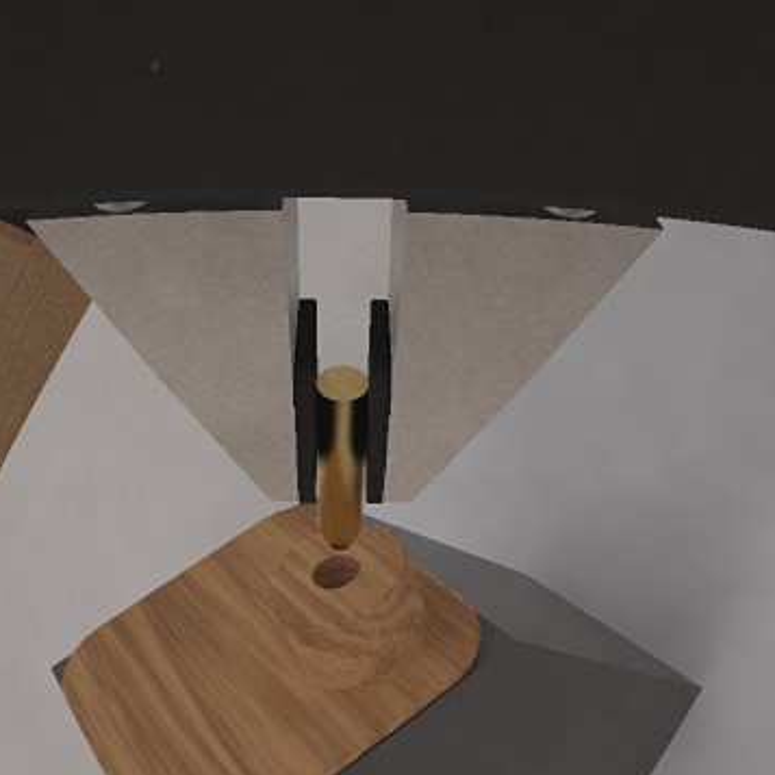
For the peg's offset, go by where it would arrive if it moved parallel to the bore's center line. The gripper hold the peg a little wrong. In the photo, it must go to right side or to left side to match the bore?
Left side

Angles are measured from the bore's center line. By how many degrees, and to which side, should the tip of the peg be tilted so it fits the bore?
13° to the right

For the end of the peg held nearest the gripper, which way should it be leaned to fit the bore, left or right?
left

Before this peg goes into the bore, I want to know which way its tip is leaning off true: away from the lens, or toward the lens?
Away from the lens

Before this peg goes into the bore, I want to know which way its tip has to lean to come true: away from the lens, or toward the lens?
Toward the lens

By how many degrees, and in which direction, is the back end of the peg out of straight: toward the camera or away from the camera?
17°, toward the camera
